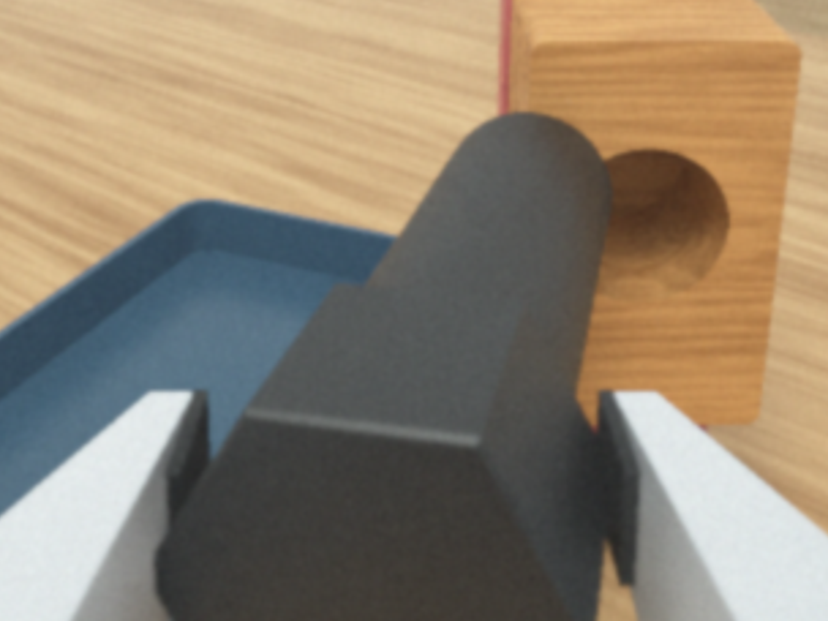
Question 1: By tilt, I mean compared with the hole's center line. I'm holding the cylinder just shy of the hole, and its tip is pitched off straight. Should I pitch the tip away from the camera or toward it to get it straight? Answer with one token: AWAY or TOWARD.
TOWARD
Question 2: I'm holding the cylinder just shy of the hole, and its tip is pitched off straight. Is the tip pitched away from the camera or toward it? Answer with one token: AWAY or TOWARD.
AWAY
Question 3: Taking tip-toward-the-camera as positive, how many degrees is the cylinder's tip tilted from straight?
-10.6 degrees
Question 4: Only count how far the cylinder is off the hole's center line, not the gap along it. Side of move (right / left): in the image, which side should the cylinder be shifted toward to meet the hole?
Right
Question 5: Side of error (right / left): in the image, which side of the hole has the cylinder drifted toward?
Left
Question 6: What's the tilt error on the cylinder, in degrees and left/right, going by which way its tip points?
9.9° right
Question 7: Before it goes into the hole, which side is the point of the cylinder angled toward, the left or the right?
It's angled toward the right.
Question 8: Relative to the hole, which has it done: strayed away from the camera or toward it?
toward
